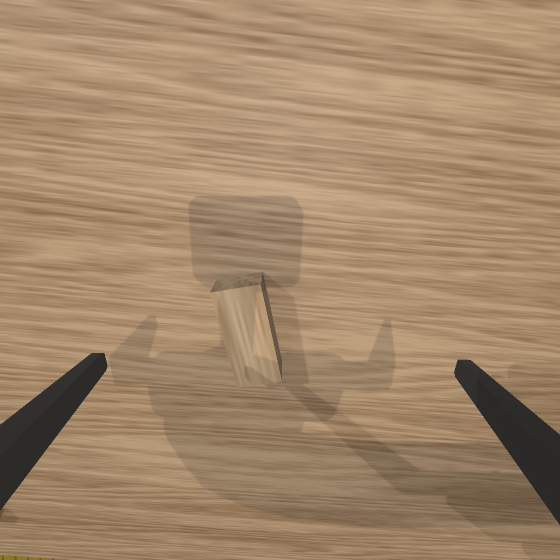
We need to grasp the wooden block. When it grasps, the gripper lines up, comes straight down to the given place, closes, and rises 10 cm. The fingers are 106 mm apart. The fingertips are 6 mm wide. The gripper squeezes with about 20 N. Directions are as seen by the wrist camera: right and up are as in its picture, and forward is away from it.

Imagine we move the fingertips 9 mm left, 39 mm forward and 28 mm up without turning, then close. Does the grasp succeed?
No

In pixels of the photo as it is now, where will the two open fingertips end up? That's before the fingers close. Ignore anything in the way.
(136, 270) and (382, 275)

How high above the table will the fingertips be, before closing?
7 mm

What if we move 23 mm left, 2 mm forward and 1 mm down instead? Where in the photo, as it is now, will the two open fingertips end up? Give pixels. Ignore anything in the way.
(34, 360) and (376, 366)
